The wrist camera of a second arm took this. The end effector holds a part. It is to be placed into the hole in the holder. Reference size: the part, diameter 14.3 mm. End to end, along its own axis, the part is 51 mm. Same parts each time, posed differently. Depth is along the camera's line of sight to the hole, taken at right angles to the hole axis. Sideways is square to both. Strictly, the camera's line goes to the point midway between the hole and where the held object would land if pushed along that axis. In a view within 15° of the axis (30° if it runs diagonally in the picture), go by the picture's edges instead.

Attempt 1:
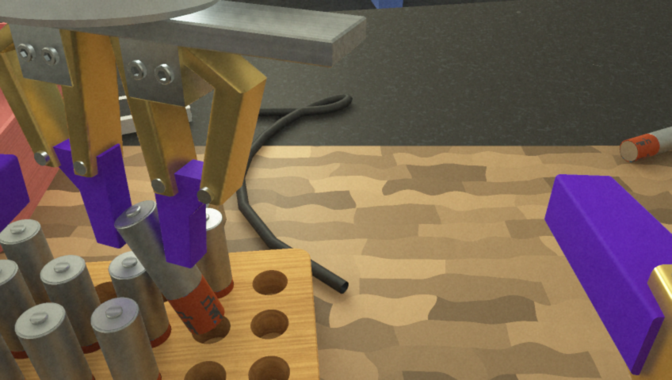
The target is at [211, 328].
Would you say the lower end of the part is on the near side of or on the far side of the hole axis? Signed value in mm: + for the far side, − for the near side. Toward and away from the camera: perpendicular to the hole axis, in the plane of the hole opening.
-5.4
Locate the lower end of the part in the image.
[207, 319]
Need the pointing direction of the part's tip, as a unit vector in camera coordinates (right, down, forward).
[0.34, 0.80, 0.50]

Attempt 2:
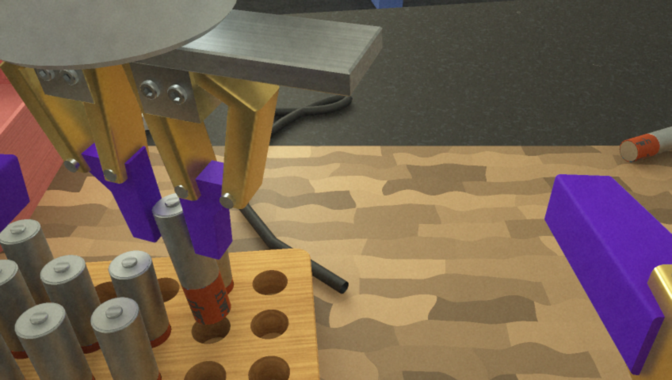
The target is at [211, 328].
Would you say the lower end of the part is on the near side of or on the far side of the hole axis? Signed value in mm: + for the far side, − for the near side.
2.1
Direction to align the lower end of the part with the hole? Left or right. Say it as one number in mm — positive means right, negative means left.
-1.9
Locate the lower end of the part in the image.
[212, 311]
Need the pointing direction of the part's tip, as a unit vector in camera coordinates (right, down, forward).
[0.14, 0.83, 0.54]

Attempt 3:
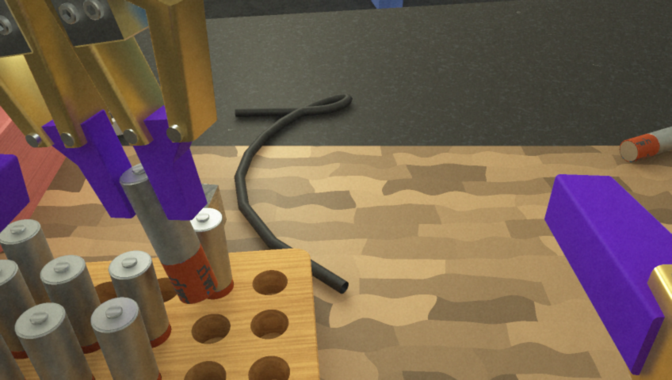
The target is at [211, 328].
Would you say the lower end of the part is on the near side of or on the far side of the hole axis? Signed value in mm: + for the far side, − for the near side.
-1.9
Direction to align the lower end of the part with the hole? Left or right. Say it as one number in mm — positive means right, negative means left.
1.4
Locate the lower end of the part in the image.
[198, 290]
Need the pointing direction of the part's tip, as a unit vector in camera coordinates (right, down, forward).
[0.22, 0.83, 0.51]

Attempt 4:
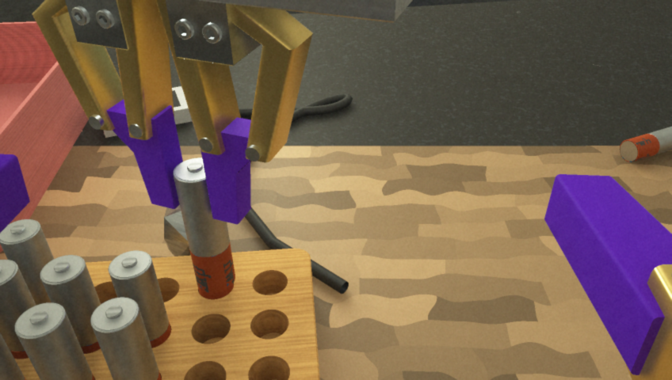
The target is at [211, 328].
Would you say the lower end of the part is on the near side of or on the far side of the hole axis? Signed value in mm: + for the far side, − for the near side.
6.9
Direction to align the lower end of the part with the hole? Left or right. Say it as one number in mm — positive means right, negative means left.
-5.4
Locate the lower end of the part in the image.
[216, 279]
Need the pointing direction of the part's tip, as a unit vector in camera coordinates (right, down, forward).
[0.01, 0.81, 0.58]

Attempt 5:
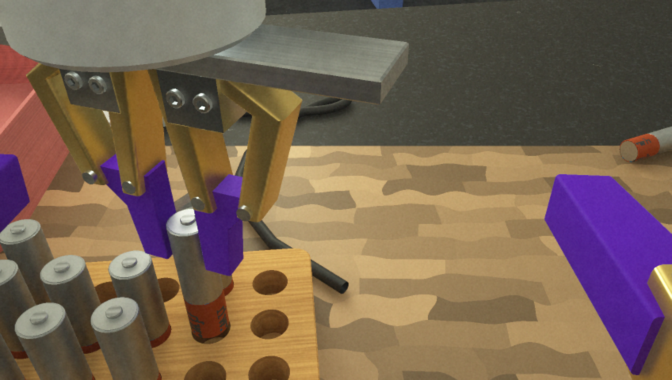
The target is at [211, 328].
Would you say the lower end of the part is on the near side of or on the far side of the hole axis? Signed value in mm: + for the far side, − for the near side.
0.0
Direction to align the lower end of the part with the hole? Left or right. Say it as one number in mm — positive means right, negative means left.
0.0
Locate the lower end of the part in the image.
[210, 323]
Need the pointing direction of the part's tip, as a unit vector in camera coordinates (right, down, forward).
[0.01, 0.81, 0.58]

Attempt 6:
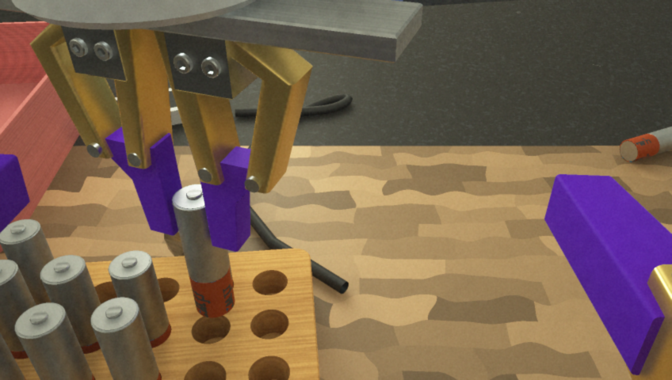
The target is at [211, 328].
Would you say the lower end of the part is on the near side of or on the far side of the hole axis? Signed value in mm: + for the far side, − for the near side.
1.2
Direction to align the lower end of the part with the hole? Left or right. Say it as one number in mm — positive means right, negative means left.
-3.5
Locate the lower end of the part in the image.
[215, 303]
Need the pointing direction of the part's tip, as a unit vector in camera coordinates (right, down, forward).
[0.01, 0.81, 0.58]

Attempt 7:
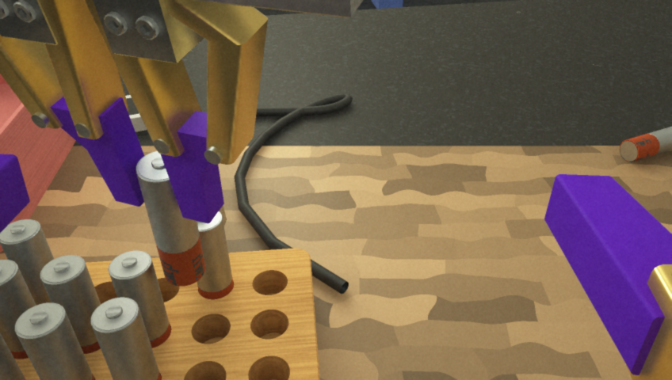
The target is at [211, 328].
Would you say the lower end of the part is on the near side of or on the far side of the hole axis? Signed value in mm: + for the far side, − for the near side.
4.2
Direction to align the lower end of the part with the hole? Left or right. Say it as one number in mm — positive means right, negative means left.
4.5
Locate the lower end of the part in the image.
[185, 270]
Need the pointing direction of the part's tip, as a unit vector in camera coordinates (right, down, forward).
[-0.05, 0.73, 0.69]

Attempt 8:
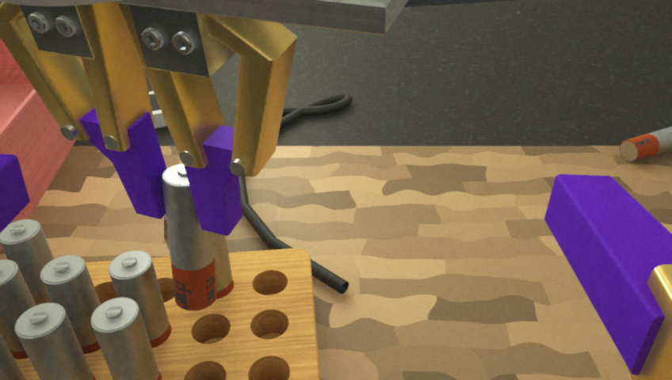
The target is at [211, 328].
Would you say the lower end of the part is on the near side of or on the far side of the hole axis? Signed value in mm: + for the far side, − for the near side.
-4.3
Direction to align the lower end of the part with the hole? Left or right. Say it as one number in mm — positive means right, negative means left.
2.8
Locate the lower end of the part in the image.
[196, 297]
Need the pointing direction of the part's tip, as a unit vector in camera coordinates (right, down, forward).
[-0.07, 0.86, 0.51]
